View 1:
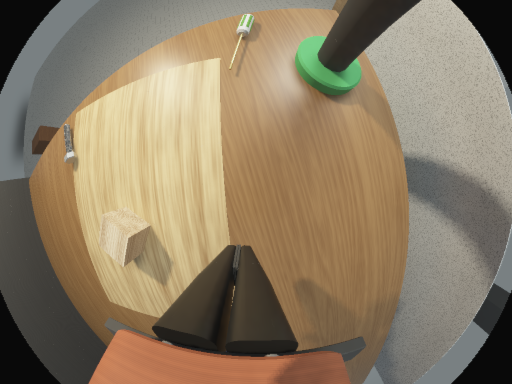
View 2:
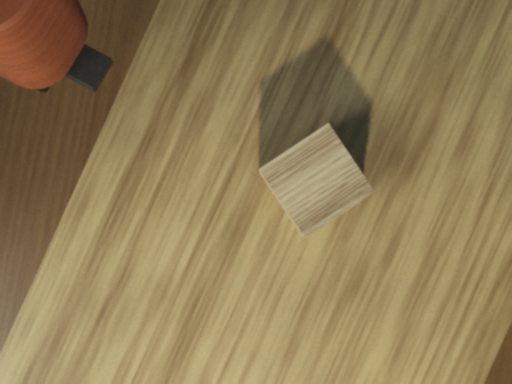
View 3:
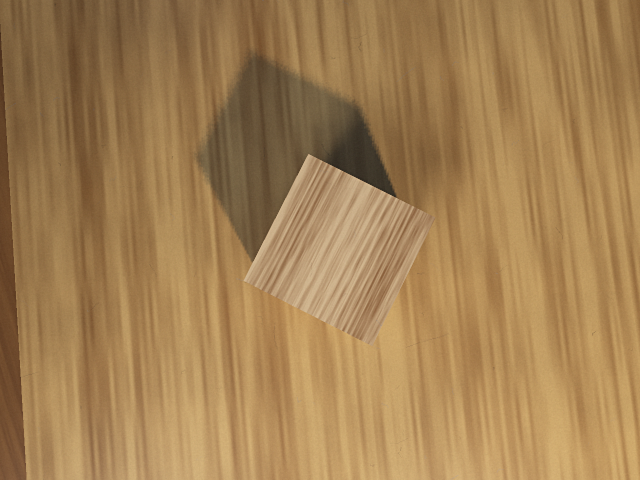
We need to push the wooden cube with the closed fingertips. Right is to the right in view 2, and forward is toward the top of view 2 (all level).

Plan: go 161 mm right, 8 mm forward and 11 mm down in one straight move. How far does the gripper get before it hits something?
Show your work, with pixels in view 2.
Path of the gripper's tip: (40, 74) to (326, 63)
Height above the table: 82 mm to 70 mm
Nothing is in the way.
Answer: All the way
